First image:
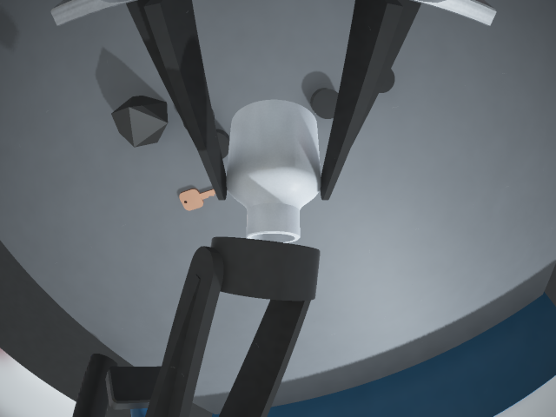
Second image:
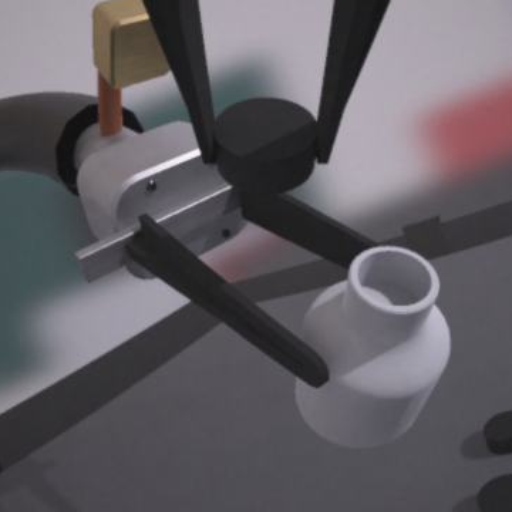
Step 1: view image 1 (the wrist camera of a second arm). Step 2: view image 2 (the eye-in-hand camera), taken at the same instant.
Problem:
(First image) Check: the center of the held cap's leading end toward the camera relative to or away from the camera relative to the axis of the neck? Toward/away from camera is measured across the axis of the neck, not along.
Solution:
toward
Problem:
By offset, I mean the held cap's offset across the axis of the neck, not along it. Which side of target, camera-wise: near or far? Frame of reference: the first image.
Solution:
Near.
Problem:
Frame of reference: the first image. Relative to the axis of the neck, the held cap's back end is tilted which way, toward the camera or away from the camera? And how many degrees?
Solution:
6.7 degrees away
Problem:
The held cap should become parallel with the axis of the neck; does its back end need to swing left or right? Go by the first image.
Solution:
right
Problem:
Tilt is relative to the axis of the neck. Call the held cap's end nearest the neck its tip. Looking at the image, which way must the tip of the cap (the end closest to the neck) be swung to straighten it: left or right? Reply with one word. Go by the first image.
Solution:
left
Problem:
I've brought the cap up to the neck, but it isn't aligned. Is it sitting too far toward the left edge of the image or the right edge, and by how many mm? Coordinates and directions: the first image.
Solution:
The left edge, 3 mm
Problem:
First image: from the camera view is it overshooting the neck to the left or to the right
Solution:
to the left
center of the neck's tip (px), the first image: (273, 238)
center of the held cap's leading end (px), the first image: (266, 245)
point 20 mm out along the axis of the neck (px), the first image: (272, 279)
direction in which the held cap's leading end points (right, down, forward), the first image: [0.11, -0.98, 0.17]
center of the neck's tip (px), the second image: (395, 276)
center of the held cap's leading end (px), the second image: (265, 160)
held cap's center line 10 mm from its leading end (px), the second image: (265, 136)
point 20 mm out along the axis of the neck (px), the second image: (409, 222)
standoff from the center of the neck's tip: 0.014 m
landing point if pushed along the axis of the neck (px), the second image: (265, 194)
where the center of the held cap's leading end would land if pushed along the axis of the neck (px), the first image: (266, 201)
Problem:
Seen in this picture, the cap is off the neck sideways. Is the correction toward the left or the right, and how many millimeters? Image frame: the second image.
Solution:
Toward the right, 43 mm
